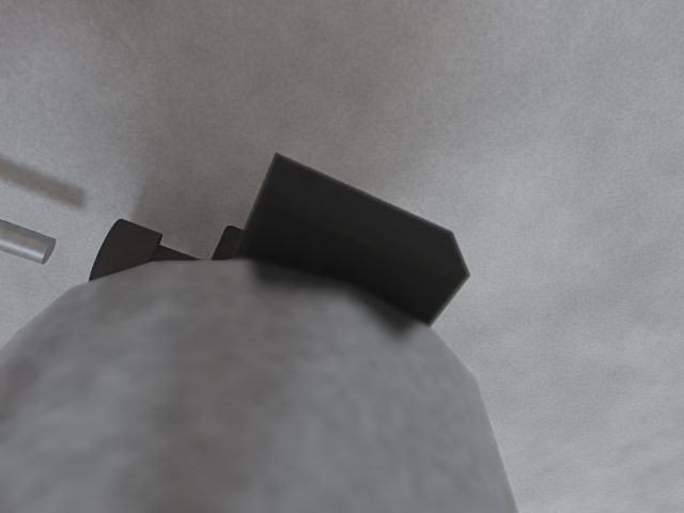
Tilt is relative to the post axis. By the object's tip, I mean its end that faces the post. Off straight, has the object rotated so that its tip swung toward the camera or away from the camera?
Away from the camera

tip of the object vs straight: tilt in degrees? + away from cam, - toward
+2°

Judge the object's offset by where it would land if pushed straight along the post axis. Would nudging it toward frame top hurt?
Yes

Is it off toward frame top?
Yes

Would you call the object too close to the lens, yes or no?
Yes

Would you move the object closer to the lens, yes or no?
No

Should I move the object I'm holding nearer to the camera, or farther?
I should move it farther.
